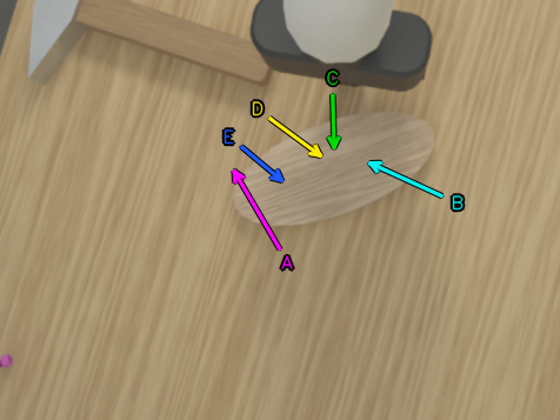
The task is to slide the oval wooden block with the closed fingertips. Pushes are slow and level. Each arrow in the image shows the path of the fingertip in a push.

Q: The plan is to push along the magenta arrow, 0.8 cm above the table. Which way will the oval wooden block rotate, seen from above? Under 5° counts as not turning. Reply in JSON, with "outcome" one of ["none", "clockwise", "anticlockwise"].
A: {"outcome": "clockwise"}
